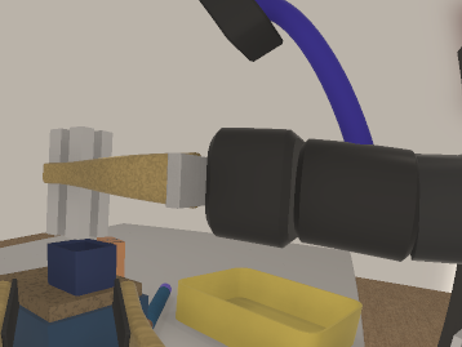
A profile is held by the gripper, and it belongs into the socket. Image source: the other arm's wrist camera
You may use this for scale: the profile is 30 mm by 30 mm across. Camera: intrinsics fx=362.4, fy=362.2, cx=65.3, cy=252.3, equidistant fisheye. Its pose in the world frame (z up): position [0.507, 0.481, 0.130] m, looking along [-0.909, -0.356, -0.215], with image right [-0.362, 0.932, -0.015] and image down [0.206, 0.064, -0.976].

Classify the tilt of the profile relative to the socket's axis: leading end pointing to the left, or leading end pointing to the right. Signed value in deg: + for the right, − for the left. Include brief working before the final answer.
Leading end at [76, 234]
50 mm back along its center line: [80, 161]
If it were straight, that would be at [75, 161]
The difference has a component of 4.2 px to the right
At about 1.48 px/mm, that's 4.2 / 1.48 = 2.8 mm
Its upper end leans asin(2.8 / 50) = 3° that way, so its leading end points to the left
Final answer: -3
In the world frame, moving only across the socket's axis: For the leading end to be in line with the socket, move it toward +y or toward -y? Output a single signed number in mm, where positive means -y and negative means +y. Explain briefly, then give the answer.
Move to the right ≈ 3.3 mm, along [-0.33, 0.94, 0.00]
Move away from the viewer ≈ 11.7 mm, along [-0.94, -0.33, 0.00]
y: 3.3 × 0.94 + 11.7 × -0.33 = -0.8 mm
Final answer: 0.8
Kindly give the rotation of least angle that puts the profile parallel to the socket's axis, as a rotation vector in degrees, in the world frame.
[3, 2, 0]
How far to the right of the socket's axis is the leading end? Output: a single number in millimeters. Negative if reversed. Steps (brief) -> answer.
Leading end at [76, 234], socket at [81, 244]
Gap along the axis ≈ 8.9 mm
Pushed straight in, it lands at [76, 247]
Its miss has a component of 4.6 px to the left
Scale that way ≈ 1.41 px/mm
Offset = 4.6 / 1.41 = 3.3 mm
Final answer: -3.3
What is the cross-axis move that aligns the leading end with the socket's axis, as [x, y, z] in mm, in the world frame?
[-12.1, -0.8, 0.0]
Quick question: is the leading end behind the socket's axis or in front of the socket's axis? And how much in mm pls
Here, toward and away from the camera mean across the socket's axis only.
Unclear from this view: probably between 21.0 mm in front and 1.0 mm in front. I'd look again from closer, or from another side.
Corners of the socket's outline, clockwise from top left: [51, 243], [85, 238], [111, 244], [77, 250]
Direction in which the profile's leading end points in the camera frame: [-0.04, 0.98, 0.20]
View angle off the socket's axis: 79°
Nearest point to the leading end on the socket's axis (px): [81, 232]
